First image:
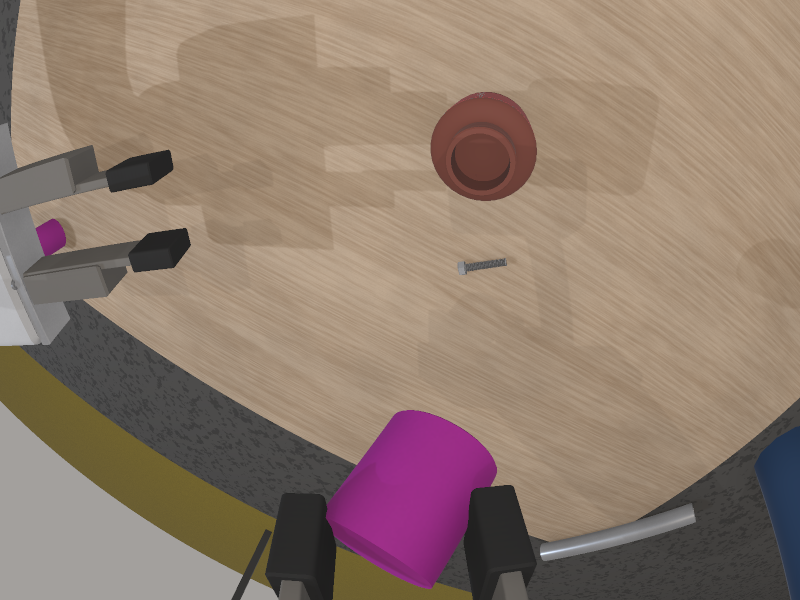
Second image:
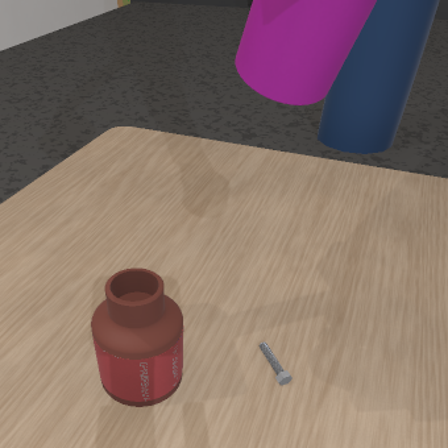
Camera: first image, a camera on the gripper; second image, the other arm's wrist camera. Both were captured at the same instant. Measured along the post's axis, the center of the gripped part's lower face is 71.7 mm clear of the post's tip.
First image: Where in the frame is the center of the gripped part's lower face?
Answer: (442, 448)
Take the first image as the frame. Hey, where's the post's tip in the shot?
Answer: (480, 162)
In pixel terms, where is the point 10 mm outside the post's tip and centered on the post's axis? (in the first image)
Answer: (478, 170)
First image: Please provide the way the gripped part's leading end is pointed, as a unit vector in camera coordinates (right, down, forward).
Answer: [0.52, -0.60, 0.61]
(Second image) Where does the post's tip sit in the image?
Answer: (134, 285)
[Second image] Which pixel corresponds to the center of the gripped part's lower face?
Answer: (282, 72)
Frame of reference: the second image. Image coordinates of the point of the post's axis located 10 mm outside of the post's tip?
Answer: (132, 264)
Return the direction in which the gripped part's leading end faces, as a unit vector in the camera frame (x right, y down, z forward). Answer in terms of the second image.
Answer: [-0.17, 0.46, 0.87]
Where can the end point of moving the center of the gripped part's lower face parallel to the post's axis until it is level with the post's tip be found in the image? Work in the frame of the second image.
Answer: (250, 281)
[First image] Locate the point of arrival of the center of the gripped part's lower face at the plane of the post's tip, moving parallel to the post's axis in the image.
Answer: (473, 286)
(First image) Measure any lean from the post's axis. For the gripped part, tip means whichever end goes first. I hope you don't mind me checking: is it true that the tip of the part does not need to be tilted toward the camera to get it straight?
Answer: Yes
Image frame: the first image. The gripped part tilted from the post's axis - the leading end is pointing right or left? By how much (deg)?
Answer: 17° right
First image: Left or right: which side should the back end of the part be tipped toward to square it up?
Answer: Right
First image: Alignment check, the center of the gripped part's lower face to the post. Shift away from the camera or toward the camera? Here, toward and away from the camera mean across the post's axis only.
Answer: Toward
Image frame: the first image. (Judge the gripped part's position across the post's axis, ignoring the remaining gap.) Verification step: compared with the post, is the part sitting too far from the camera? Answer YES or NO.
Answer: YES
